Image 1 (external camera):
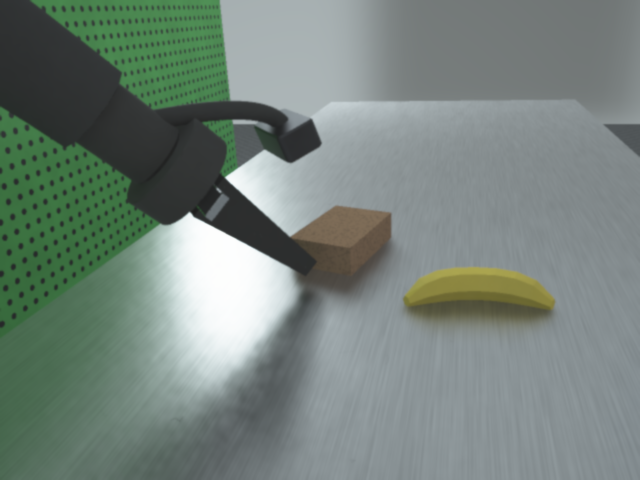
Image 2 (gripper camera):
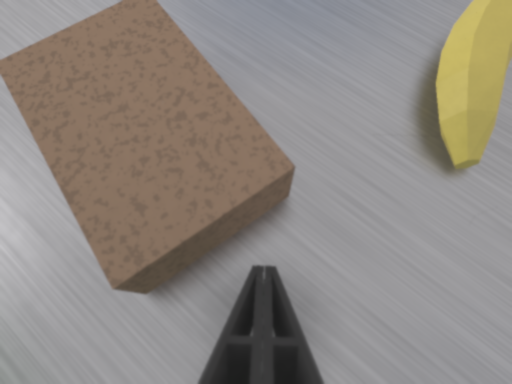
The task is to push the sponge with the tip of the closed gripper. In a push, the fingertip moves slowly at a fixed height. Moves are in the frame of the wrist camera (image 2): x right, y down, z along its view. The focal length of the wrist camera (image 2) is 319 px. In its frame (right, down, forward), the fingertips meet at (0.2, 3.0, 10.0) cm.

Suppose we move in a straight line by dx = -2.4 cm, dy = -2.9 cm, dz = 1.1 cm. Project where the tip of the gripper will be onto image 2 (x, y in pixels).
(192, 194)

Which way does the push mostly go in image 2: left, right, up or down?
up

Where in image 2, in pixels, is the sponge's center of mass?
(146, 131)

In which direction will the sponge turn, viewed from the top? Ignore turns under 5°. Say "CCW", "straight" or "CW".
straight

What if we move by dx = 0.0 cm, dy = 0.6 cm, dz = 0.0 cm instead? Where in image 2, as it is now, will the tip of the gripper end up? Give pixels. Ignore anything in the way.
(263, 307)
